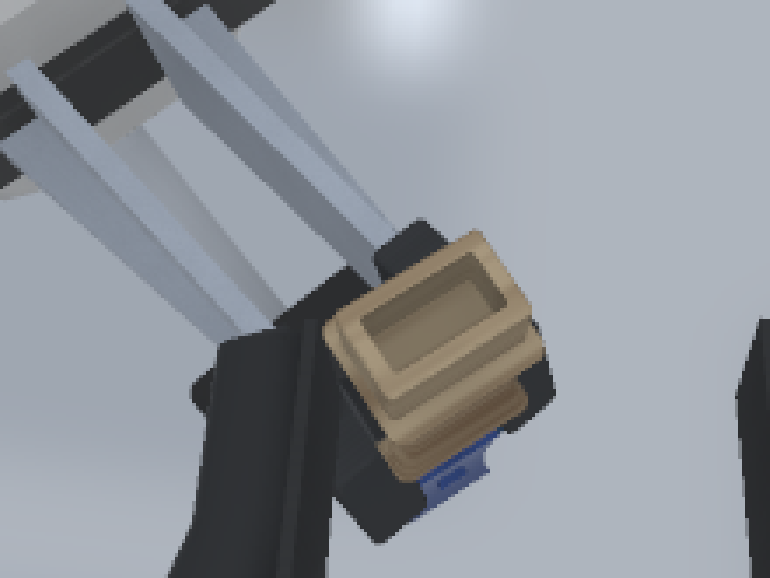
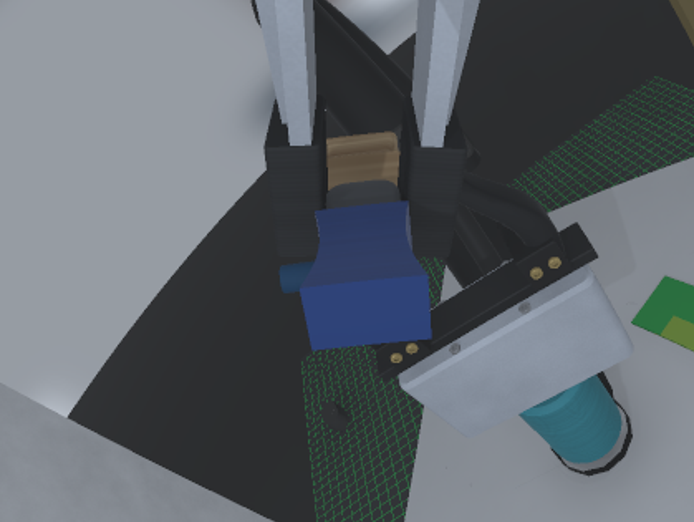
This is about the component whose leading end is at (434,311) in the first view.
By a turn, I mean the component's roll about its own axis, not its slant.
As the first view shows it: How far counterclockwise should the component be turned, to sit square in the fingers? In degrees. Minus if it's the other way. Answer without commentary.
7
